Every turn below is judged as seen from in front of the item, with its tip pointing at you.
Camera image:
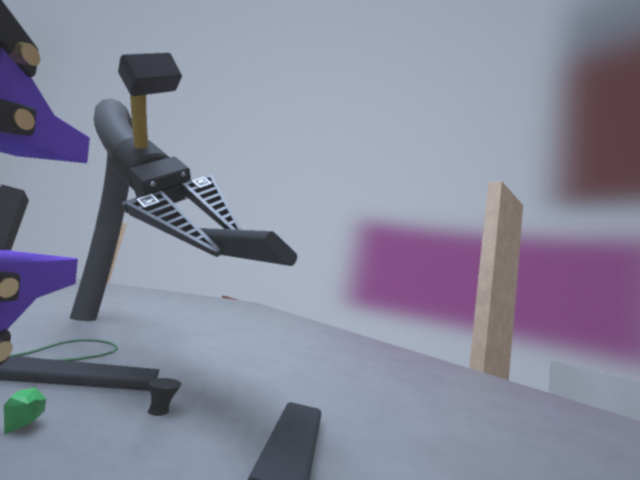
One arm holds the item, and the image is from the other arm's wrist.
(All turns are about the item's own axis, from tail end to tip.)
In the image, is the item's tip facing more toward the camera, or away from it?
toward

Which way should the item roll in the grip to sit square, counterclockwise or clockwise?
clockwise
